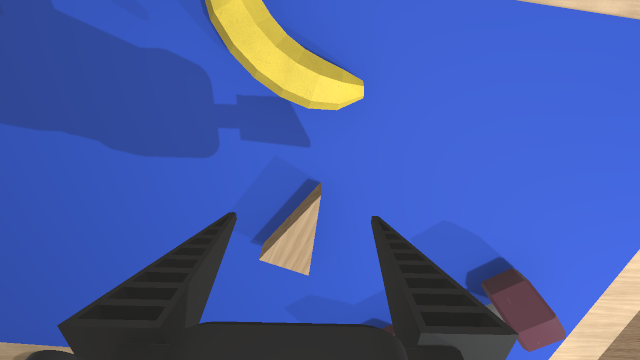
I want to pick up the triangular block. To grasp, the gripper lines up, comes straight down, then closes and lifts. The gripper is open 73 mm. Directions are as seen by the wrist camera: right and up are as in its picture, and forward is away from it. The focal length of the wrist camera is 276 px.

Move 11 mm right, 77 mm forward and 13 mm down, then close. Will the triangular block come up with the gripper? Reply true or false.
true
